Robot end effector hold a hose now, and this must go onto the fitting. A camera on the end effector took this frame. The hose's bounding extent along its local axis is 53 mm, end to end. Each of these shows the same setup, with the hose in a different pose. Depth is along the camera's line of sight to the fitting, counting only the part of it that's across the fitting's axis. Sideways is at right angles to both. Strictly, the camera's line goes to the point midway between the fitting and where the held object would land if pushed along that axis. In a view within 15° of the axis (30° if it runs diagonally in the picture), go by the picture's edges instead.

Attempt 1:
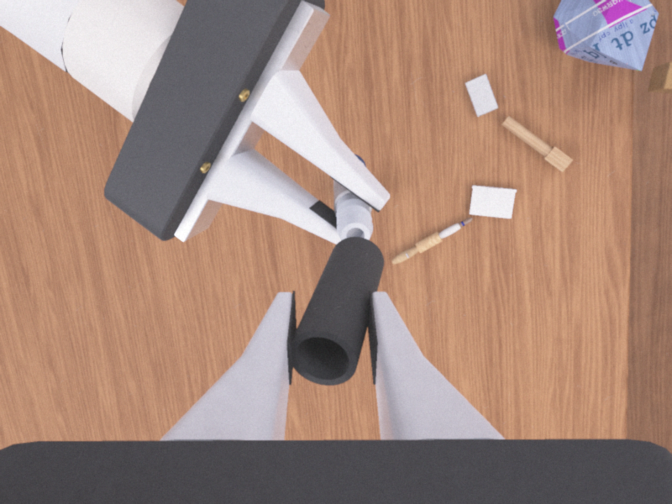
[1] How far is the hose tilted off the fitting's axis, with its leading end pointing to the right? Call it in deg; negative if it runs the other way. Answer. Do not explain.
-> 13

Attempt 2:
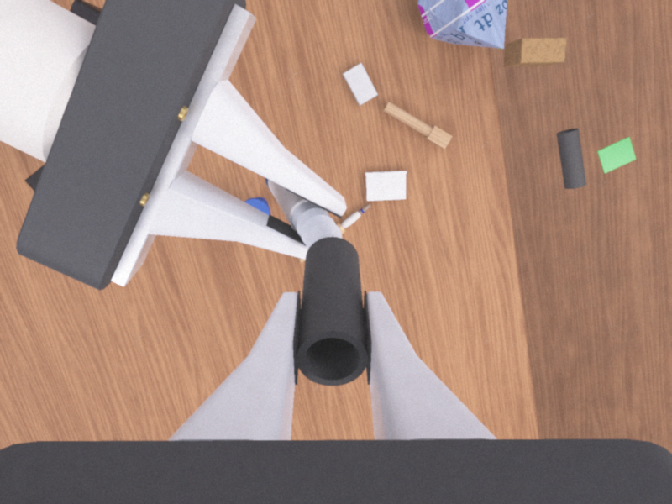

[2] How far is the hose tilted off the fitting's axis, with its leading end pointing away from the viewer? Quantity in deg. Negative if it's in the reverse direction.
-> 10

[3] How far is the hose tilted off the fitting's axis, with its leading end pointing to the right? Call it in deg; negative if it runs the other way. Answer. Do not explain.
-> 16

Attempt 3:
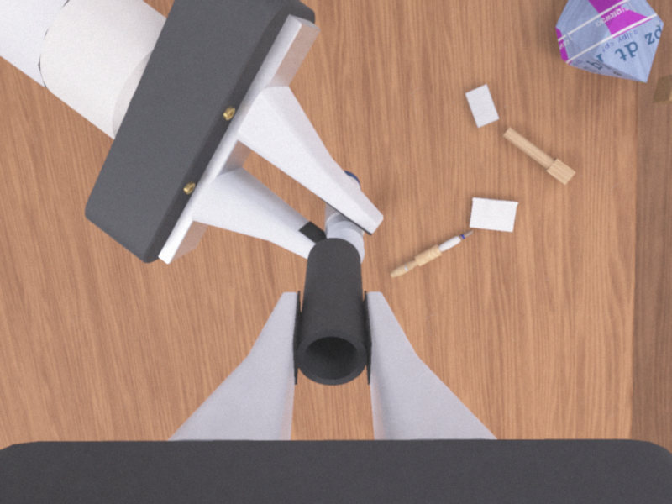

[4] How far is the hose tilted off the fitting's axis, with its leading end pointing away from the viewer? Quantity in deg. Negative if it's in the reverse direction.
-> 1

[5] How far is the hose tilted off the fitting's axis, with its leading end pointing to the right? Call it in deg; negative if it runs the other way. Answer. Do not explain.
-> 1

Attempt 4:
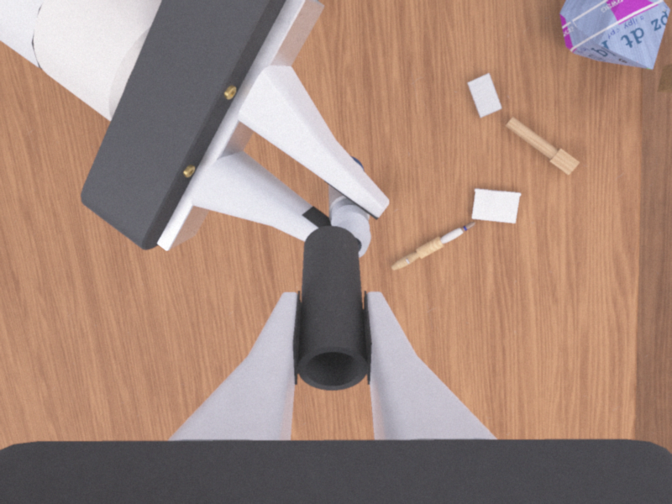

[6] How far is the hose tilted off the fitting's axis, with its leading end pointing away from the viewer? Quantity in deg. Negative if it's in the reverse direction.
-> -10

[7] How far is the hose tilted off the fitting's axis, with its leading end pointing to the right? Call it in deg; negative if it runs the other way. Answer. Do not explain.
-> 0

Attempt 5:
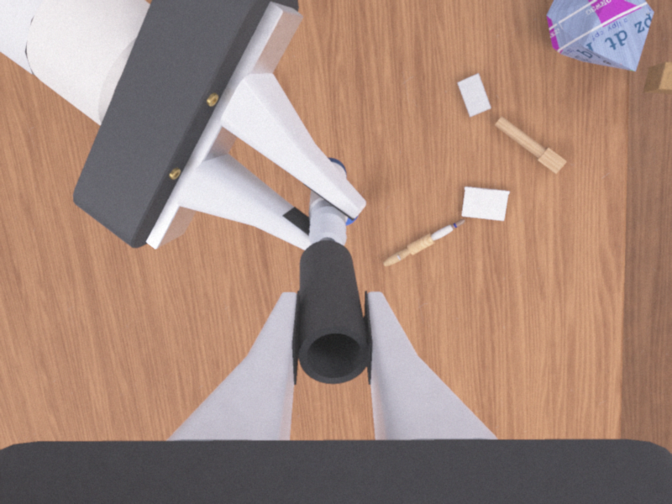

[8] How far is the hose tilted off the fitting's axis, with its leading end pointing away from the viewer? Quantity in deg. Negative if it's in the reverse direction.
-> 4

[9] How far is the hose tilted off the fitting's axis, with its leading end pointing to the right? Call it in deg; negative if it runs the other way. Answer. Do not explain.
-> -3

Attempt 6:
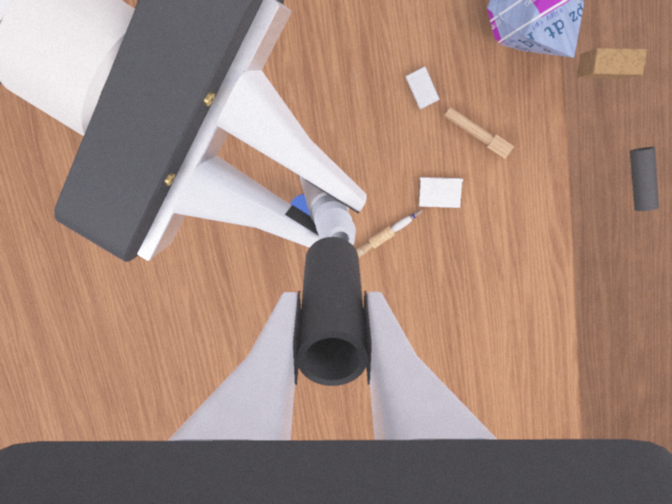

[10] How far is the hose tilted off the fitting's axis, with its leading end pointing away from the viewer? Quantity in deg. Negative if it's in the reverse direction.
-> 3

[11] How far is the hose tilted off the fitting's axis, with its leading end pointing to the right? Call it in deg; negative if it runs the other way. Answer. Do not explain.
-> 8

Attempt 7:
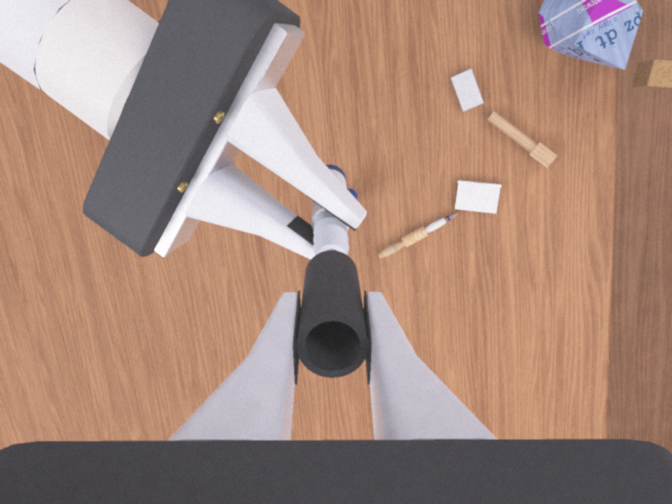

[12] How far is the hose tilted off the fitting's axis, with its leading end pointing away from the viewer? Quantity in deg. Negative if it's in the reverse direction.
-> 14

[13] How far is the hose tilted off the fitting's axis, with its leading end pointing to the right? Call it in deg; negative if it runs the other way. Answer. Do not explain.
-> 0

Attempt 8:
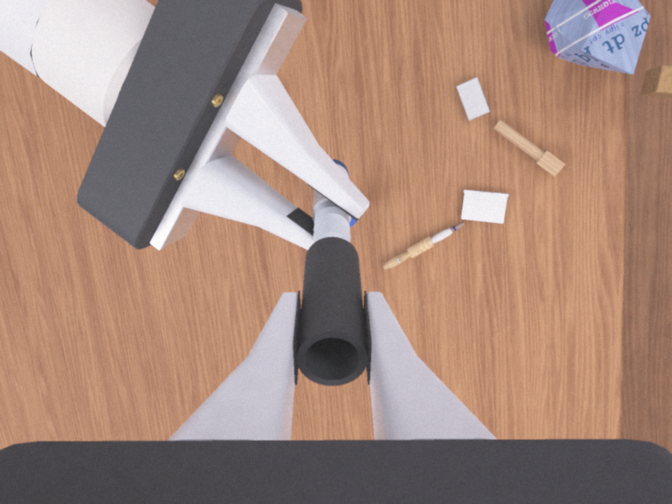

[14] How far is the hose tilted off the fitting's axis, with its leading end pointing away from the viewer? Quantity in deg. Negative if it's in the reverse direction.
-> 0

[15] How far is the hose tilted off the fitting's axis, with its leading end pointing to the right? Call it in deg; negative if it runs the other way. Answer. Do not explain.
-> 0
